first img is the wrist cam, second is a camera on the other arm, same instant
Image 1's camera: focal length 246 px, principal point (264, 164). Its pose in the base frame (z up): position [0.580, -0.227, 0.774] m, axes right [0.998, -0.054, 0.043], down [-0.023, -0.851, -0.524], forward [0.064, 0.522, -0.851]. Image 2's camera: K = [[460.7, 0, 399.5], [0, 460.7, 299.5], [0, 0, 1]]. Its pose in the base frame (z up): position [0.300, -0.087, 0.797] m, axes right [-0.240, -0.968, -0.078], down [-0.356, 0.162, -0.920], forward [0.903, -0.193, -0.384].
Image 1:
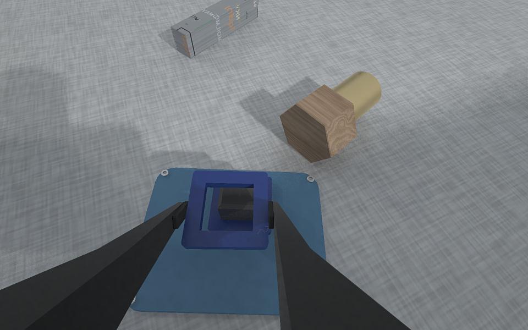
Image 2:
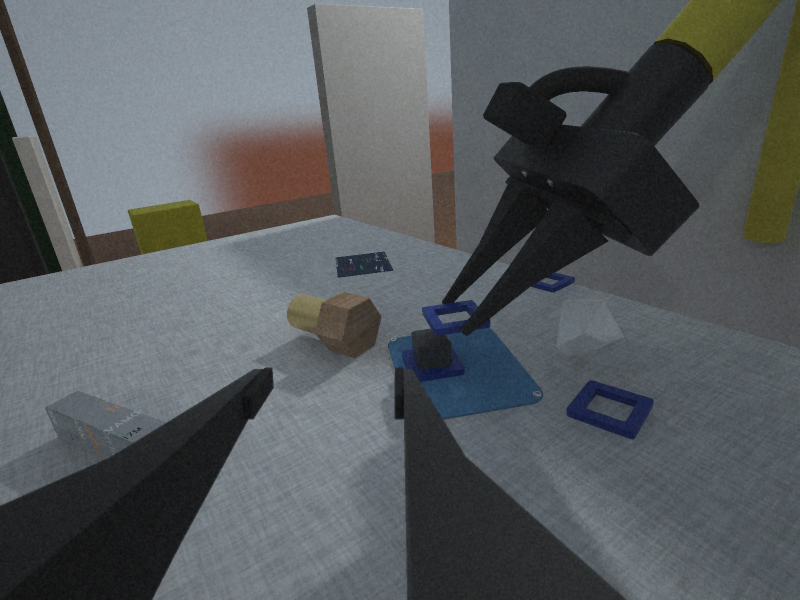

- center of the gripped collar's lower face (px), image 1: (228, 209)
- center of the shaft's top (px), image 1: (240, 188)
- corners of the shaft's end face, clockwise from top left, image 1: (225, 172), (258, 174), (257, 205), (221, 203)
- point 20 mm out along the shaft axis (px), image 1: (239, 170)
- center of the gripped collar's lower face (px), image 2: (455, 320)
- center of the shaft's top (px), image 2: (430, 334)
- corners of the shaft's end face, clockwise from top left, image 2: (414, 331), (440, 327), (447, 339), (419, 343)
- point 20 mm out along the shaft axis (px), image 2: (428, 308)
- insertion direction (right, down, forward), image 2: [0.08, 0.92, 0.38]
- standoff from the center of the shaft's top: 10.4 mm
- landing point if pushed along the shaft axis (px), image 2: (455, 334)
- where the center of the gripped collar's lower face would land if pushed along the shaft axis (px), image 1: (230, 217)
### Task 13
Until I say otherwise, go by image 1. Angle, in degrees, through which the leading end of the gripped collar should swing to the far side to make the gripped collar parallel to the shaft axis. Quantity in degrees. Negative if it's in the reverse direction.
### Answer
0
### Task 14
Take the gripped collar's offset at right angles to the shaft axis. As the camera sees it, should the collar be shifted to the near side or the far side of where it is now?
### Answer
the far side
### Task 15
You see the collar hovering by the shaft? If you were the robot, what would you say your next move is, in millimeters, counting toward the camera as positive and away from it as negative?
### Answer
-15.6 mm
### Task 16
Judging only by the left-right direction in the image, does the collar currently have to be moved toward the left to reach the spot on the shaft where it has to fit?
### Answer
No
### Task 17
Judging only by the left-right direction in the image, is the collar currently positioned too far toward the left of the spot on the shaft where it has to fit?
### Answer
Yes
